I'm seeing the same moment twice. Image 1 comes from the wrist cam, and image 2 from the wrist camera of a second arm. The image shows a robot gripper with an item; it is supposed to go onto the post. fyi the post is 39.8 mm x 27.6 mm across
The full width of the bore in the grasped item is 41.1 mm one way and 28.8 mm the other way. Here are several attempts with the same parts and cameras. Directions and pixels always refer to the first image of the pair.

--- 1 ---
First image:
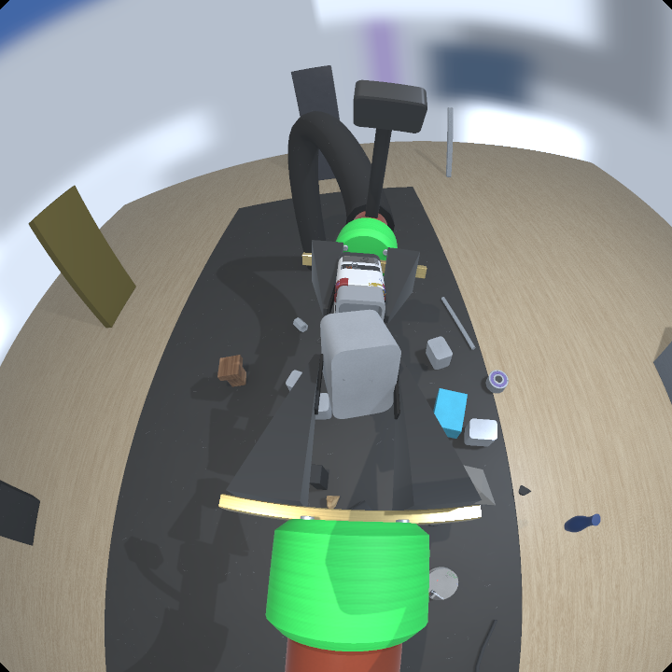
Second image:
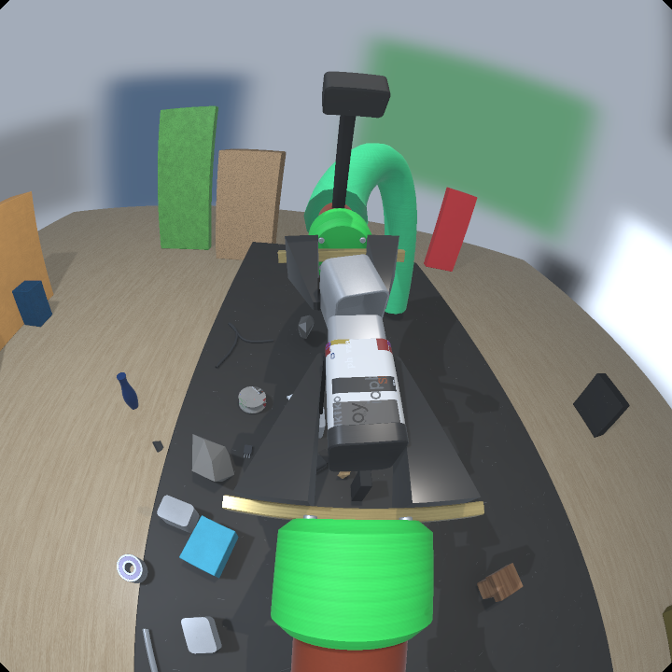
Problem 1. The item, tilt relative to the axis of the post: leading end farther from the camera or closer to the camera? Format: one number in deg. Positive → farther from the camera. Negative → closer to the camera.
3.9
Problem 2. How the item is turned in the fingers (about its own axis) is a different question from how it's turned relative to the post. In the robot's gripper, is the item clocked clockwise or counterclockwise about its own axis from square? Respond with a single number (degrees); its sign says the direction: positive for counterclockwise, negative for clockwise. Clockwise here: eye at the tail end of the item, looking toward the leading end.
3.2
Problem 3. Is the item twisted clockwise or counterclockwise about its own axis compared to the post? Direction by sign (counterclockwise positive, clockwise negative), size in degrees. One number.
2.6

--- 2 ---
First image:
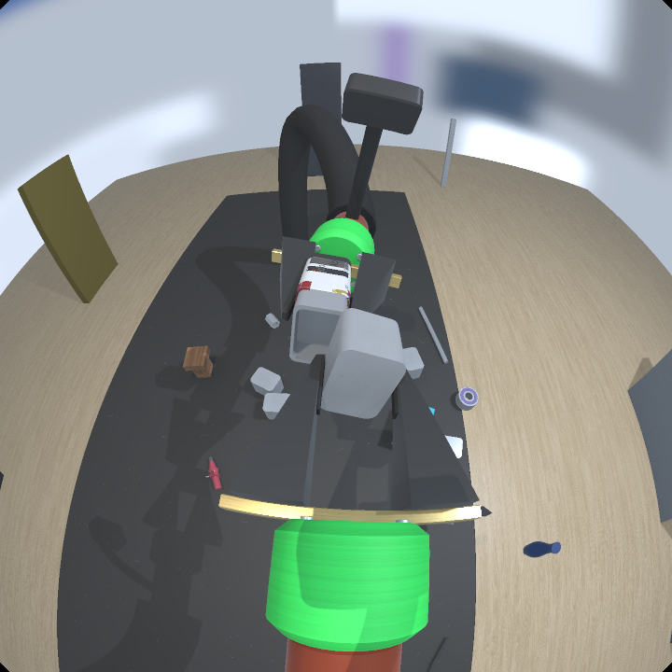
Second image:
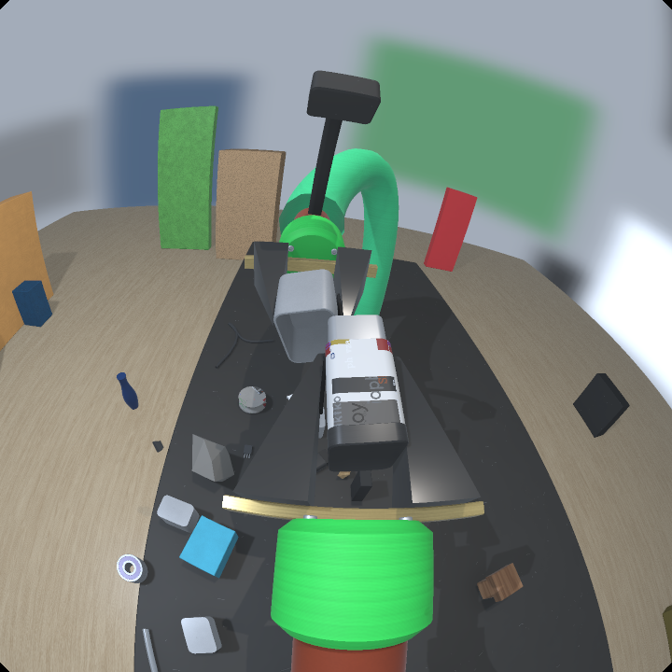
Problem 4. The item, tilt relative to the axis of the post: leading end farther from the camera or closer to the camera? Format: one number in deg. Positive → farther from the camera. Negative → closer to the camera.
0.0
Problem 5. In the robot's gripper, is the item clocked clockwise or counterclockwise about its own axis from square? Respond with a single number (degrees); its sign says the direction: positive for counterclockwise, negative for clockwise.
-14.3
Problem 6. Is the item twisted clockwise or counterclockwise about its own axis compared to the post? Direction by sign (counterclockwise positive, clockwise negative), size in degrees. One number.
-7.2
